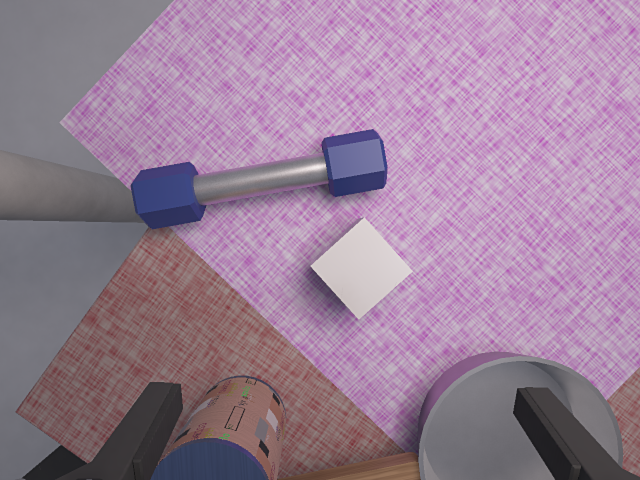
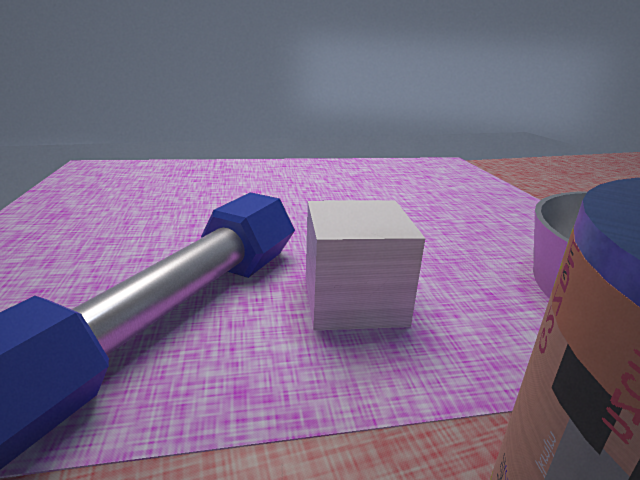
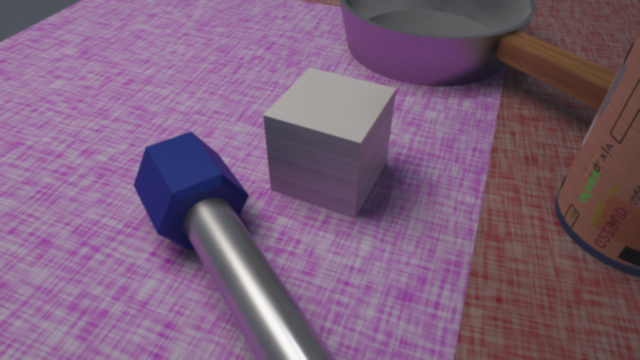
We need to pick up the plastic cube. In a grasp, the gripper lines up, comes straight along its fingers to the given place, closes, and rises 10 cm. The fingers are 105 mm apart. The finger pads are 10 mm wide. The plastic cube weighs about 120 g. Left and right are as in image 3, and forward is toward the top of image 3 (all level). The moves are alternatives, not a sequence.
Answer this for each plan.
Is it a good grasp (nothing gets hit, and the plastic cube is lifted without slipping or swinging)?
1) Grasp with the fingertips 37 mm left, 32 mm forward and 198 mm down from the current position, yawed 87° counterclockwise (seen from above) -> No.
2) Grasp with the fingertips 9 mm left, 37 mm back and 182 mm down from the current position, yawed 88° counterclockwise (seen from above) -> No.
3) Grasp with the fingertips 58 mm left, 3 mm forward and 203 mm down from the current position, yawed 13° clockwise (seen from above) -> No.
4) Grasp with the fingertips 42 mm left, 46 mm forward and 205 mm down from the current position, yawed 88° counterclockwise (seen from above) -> No.
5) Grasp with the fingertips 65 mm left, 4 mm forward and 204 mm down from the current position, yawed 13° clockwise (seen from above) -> No.
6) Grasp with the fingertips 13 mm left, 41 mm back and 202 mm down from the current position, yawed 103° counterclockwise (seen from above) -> No.
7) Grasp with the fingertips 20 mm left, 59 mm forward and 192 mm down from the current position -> No.
